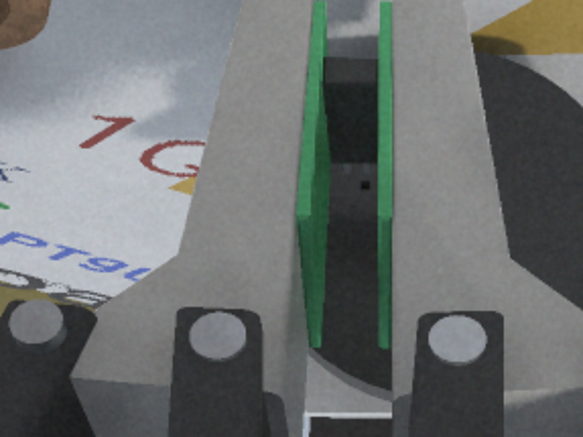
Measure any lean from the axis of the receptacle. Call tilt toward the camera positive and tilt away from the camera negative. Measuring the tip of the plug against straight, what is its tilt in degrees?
+2°
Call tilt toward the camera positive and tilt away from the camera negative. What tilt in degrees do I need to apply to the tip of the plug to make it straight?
-2°
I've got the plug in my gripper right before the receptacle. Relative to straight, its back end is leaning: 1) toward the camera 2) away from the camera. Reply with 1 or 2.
2
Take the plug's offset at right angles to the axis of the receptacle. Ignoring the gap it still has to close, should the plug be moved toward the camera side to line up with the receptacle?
No
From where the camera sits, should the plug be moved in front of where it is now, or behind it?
behind
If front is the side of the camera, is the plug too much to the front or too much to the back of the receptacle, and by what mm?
Too much to the front, 1.3 mm.
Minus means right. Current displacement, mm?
2.2 mm
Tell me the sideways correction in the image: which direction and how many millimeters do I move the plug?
Right, 2.2 mm
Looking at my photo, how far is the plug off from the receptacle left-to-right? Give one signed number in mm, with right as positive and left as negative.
-2.2 mm
